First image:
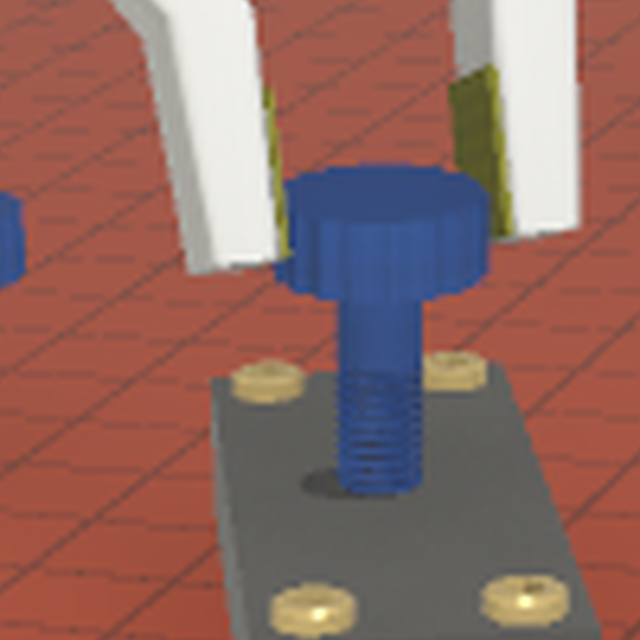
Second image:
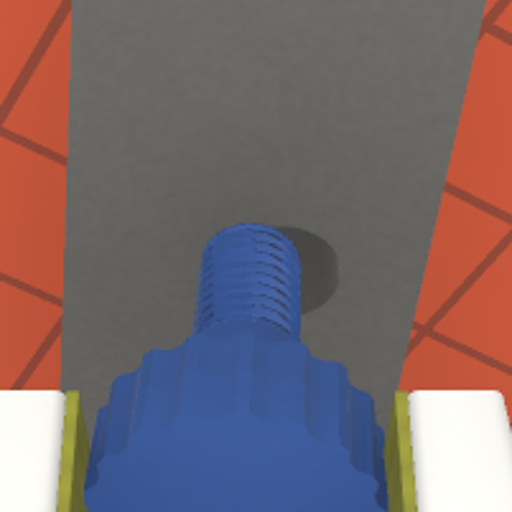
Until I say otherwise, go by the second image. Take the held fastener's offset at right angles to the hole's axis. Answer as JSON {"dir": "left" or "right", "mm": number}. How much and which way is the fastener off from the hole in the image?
{"dir": "left", "mm": 2.4}
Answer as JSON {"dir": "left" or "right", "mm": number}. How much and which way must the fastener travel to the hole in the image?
{"dir": "right", "mm": 2.4}
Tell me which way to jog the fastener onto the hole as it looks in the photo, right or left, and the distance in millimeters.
Right, 2.4 millimeters
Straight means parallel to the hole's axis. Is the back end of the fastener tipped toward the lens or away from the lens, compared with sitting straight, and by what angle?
Toward the lens, 2°
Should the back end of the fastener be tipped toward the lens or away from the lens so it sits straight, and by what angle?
Away from the lens, 2°
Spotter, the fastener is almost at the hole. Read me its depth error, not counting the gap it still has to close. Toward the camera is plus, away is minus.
+1.5 mm
